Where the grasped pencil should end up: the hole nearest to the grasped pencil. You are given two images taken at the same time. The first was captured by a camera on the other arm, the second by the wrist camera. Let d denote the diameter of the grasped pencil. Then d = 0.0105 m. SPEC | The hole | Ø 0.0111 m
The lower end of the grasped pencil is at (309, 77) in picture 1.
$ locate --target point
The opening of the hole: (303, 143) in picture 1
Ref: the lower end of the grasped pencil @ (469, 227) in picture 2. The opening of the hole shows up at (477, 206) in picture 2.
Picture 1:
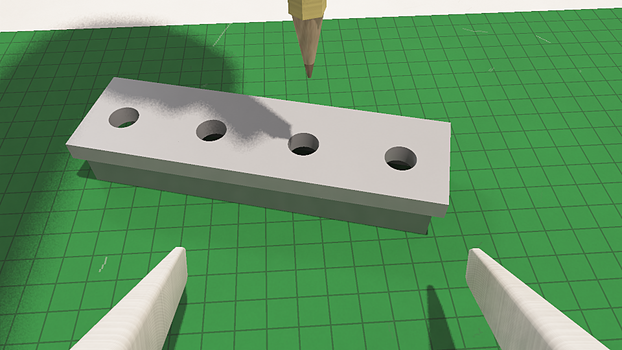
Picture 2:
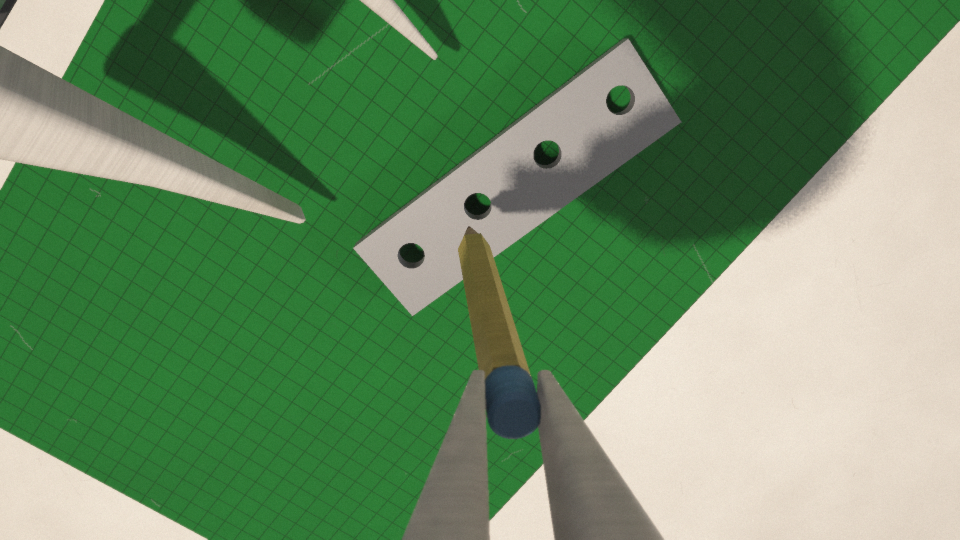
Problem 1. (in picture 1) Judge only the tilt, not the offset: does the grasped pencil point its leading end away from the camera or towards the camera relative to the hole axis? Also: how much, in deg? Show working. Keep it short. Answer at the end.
If it were straight, the grasped pencil would be seen about 51° from end-on
It's seen about 55° from end-on
Its rear end leans 55 - 51 = 4° away from the camera, so its leading end points towards the camera
Final answer: towards, 4°
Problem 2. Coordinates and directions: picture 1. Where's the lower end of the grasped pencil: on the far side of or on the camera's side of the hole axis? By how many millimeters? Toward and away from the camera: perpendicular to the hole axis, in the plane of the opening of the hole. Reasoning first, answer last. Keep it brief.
Picture 1: leading end at (309, 77), hole at (303, 143)
Picture 2: leading end at (469, 227), hole at (477, 206)
Let g be the gap along the axis, d the offset away from picture 1's camera, and s the offset to the right in picture 1
s ≈ 2.1 mm
In picture 1 it looks 19.8 mm out along the axis: 0.69 g + 0.72 d - 0.01 s = 19.8
In picture 2 it looks -3.8 mm across the axis (right is positive): 0.69 d - 0.72 s = -3.8
Solving: g = 32.2 mm, d = -3.3 mm
Final answer: camera's side, 3.3 mm
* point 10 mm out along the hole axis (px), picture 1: (303, 123)
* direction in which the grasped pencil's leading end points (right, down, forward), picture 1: [0.03, 0.69, 0.73]
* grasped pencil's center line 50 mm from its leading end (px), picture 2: (481, 280)
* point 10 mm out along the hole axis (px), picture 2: (478, 212)
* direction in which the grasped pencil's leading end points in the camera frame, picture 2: [-0.09, -0.36, 0.93]
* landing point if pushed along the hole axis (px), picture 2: (468, 204)
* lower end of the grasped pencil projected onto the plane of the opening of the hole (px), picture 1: (309, 150)
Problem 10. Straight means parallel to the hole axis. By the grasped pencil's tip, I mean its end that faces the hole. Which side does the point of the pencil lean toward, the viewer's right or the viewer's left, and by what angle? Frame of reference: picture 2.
The viewer's left, 3°
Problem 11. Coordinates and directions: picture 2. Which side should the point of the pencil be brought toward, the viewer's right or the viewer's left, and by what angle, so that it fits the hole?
The viewer's right, 3°
